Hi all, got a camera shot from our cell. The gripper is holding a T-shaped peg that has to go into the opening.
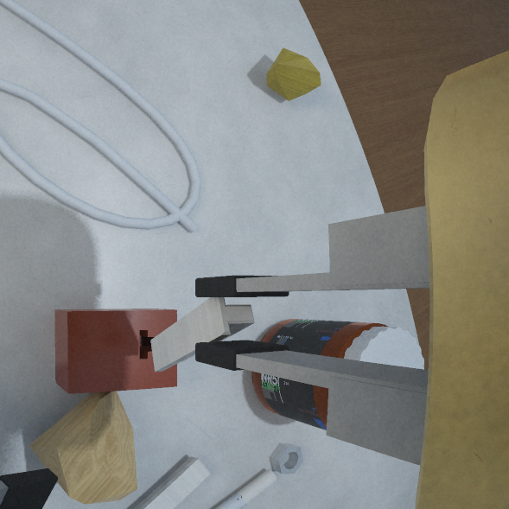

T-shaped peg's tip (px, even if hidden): (166,355)
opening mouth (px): (153,344)
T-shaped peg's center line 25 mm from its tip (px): (191,340)
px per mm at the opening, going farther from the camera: 1.8
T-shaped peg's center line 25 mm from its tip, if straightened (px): (191,362)
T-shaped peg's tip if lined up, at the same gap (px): (184,351)
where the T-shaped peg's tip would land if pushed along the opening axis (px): (137,347)

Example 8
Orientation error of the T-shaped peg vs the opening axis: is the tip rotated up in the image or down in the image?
down

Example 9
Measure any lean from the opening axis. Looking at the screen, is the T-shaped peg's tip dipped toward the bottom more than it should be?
Yes

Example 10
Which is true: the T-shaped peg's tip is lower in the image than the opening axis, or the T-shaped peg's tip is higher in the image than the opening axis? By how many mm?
3.7 mm lower

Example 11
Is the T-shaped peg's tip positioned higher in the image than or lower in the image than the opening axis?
lower

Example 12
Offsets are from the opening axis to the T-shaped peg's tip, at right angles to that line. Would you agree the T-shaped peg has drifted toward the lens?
Yes

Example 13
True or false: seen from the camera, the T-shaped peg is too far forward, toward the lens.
True
